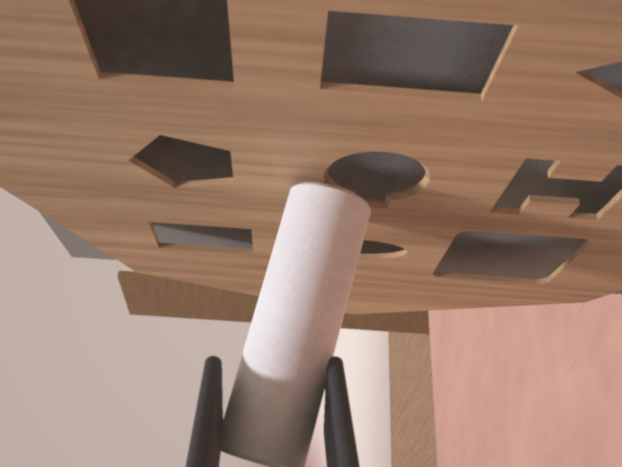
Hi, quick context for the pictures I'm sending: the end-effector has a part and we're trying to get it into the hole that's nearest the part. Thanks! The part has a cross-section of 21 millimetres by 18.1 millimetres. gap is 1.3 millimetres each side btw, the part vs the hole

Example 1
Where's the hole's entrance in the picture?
(376, 178)
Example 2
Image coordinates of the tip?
(331, 197)
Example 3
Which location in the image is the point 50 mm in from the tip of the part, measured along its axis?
(267, 428)
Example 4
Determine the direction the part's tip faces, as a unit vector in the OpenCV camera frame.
[0.26, -0.93, 0.25]
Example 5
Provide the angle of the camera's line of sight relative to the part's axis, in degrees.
72°
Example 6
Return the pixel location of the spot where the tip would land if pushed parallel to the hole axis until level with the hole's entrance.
(331, 188)
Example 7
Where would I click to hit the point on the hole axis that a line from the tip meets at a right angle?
(376, 187)
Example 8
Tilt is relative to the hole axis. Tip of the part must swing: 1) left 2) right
1
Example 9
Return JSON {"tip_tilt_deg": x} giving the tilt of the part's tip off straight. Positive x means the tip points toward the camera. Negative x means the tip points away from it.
{"tip_tilt_deg": 8}
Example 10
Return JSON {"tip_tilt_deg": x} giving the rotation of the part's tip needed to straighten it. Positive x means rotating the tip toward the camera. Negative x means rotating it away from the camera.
{"tip_tilt_deg": -8}
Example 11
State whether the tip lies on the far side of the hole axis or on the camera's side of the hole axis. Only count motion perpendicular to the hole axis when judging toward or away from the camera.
Far side
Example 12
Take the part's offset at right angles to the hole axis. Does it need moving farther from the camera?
No.
